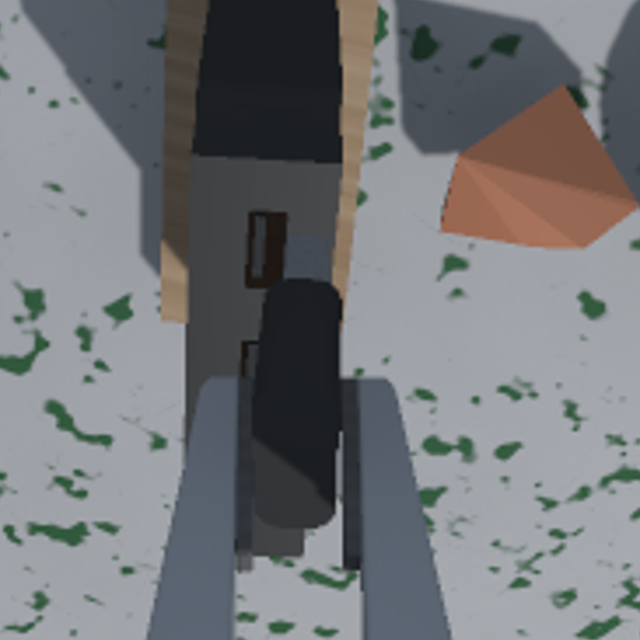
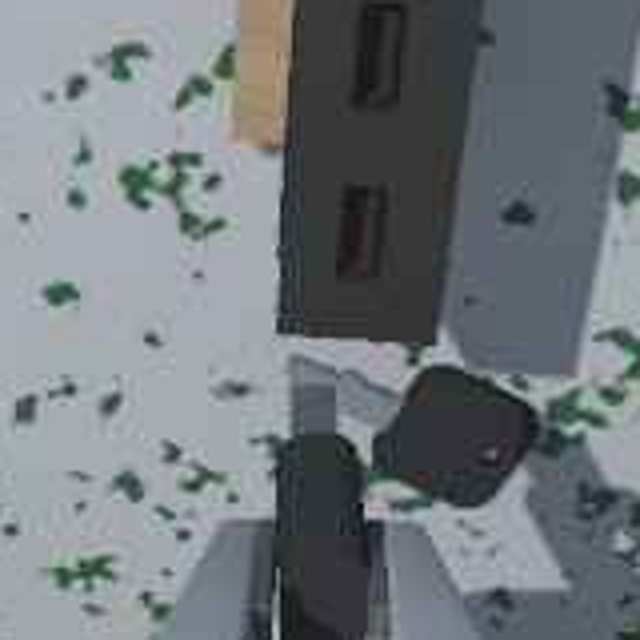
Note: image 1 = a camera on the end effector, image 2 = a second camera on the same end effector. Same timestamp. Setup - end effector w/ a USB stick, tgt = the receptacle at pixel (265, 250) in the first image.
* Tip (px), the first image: x=307, y=279
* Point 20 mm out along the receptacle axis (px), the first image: x=262, y=350
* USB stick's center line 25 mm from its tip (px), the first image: x=297, y=431
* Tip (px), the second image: x=312, y=429
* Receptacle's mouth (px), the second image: x=362, y=235
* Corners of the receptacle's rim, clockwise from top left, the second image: x=344, y=184, x=389, y=187, x=379, y=285, x=335, y=282
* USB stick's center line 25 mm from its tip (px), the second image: x=321, y=597
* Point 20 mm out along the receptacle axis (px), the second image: x=365, y=333
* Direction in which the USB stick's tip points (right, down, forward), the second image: [-0.02, -0.64, 0.77]
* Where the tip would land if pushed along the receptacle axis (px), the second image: x=314, y=320
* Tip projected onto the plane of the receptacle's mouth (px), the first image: x=306, y=178
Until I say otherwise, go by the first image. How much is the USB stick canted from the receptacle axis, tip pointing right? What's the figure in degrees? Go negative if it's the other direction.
2.8
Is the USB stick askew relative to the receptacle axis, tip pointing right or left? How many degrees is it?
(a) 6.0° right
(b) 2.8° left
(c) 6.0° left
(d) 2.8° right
d
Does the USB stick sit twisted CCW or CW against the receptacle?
It sits twisted 3.8° CCW.
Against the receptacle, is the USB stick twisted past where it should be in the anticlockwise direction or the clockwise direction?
anticlockwise
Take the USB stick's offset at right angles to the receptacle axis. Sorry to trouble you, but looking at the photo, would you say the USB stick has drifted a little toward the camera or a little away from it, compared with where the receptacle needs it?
toward
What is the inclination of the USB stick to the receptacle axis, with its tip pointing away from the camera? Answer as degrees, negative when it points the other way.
0.9
